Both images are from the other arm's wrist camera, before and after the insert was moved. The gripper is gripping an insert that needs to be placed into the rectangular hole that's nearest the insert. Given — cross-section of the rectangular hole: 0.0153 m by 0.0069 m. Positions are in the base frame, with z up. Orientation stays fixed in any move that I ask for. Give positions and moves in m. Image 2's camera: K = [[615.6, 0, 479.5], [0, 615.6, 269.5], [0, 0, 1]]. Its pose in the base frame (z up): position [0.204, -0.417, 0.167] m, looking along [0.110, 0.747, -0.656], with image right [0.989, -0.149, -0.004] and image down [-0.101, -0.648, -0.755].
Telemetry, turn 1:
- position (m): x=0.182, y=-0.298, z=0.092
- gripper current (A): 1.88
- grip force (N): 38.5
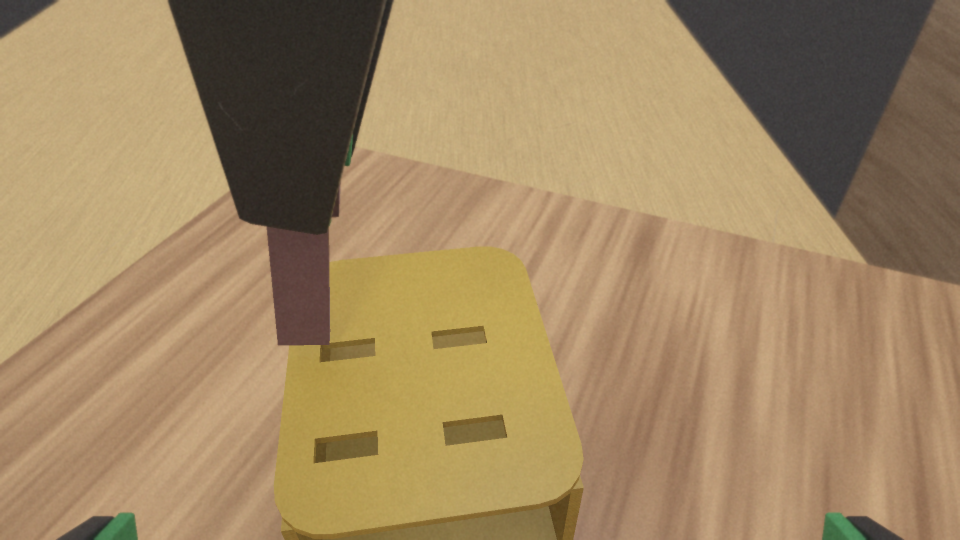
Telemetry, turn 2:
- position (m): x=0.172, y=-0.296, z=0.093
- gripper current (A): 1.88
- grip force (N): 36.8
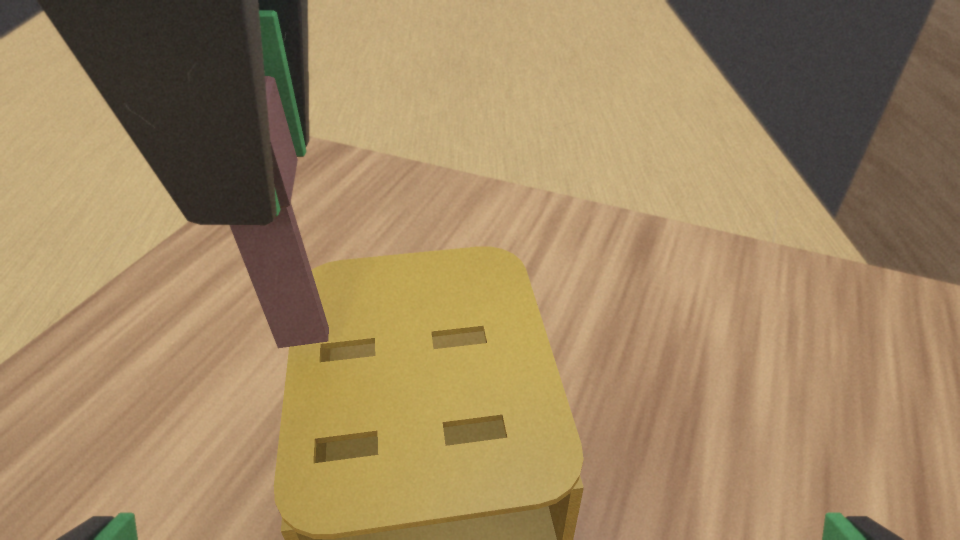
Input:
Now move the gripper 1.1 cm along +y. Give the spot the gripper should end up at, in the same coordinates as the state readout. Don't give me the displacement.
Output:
x=0.172, y=-0.285, z=0.093
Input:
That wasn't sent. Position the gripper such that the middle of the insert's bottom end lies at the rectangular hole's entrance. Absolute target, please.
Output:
x=0.183, y=-0.297, z=0.088
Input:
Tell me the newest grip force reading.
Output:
36.8 N
